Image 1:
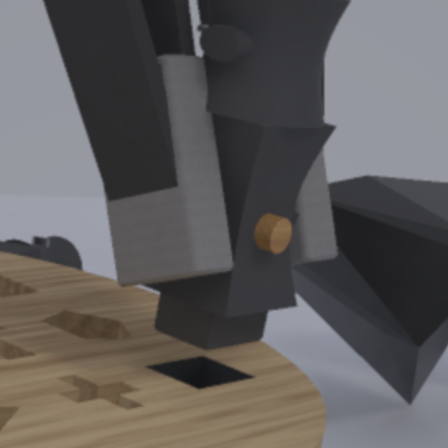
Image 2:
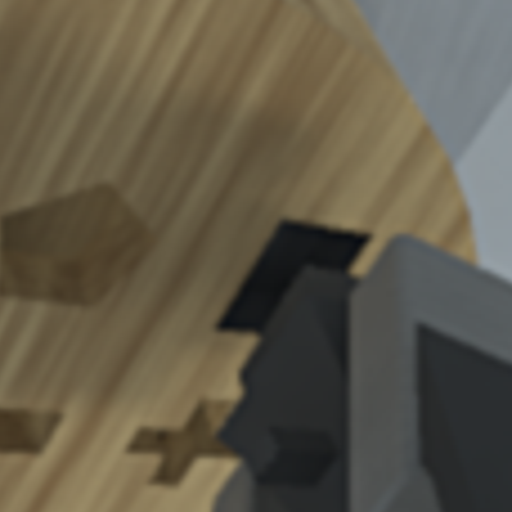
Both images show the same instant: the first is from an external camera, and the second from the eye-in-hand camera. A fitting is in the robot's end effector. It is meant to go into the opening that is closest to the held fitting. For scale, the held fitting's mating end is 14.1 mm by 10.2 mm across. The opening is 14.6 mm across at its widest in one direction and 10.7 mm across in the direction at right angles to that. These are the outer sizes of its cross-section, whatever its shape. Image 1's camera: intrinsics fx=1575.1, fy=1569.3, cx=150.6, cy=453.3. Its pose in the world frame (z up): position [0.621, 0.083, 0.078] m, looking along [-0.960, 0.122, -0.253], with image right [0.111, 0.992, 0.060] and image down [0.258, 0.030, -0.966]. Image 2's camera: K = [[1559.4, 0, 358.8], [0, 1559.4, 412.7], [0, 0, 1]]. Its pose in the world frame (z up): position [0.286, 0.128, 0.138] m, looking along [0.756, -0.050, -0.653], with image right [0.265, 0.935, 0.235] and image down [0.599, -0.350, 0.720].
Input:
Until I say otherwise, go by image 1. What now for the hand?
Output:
It's lined up and straight, so guide it straight in.
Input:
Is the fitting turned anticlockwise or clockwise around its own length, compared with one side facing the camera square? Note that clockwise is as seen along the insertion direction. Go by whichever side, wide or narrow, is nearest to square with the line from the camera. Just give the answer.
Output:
clockwise
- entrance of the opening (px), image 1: [200, 372]
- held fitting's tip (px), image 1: [208, 335]
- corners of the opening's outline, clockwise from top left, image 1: [143, 366], [202, 355], [257, 377], [198, 389]
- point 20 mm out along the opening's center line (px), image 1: [226, 244]
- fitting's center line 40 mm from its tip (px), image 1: [261, 68]
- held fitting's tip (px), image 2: [313, 325]
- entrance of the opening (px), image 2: [292, 282]
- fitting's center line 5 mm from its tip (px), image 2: [332, 364]
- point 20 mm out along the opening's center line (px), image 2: [369, 440]
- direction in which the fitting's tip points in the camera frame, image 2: [-0.36, -0.74, 0.57]
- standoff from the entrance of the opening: 5.8 mm
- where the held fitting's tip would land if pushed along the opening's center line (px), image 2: [292, 282]
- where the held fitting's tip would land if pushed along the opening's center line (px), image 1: [200, 372]
